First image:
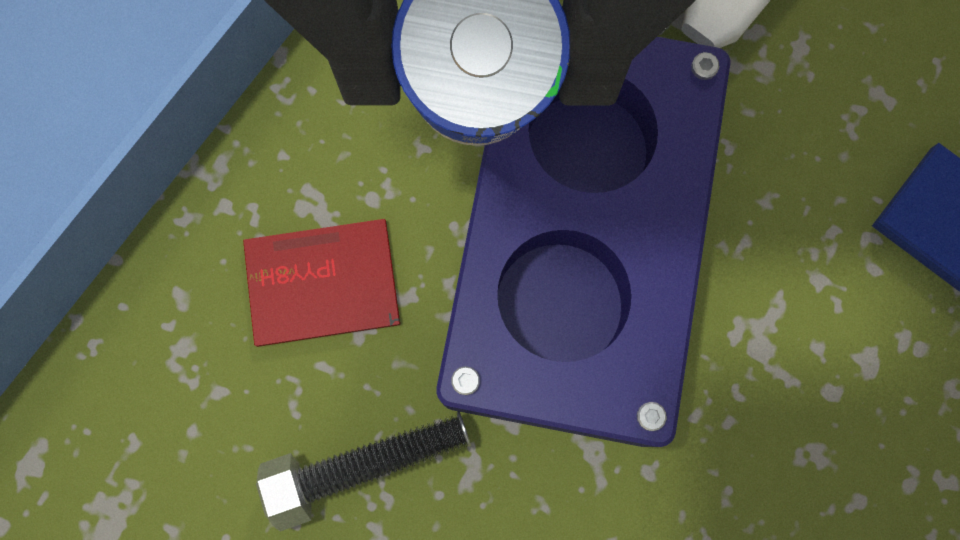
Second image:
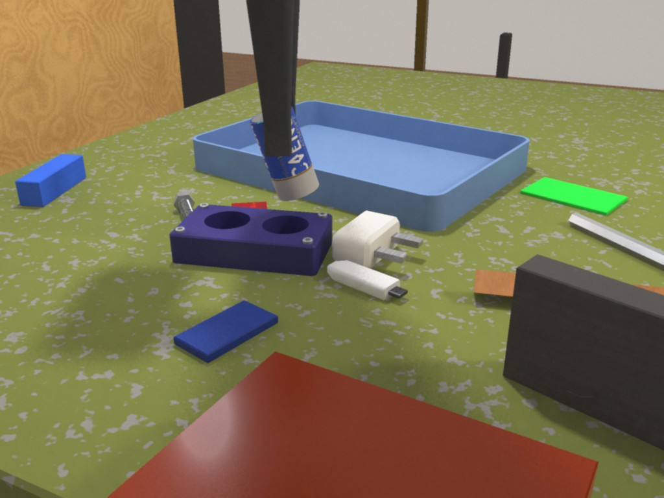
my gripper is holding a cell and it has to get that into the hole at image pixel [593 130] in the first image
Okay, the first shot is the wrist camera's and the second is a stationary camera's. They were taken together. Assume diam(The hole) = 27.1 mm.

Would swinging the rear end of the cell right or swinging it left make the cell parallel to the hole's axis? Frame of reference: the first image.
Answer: Left
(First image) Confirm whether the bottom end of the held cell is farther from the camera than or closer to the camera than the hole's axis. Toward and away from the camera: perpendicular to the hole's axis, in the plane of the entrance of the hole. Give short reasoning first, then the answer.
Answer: The first image: tip at [476, 79], hole at [593, 130]
The second image: tip at [298, 191], hole at [285, 224]
Let g be the gap along the axis, d the offset away from the first image's camera, and s the offset to the right in the first image
s ≈ -25.2 mm
In the first image it looks 2.0 mm out along the axis: 0.36 g + 0.92 d + 0.17 s = 2.0
In the second image it looks 19.9 mm out along the axis: 0.92 g - 0.1 d - 0.39 s = 19.9
Solving: g = 11.2 mm, d = 2.4 mm
=> Farther
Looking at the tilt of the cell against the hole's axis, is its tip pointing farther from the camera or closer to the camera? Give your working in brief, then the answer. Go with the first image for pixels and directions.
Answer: If it were straight, the cell would be seen about 23° from end-on
It's seen about 6° from end-on
Its rear end leans 23 - 6 = 17° closer to the camera, so its tip points farther from the camera
=> Farther
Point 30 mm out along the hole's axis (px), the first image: [613, 72]
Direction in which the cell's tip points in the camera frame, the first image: [-0.02, -0.11, 0.99]
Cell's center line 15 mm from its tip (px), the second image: [290, 168]
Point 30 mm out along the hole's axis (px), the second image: [283, 175]
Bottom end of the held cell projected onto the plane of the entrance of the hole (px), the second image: [299, 208]
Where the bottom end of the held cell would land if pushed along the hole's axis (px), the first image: [476, 100]
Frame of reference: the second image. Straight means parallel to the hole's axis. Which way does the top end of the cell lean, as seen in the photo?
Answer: Left
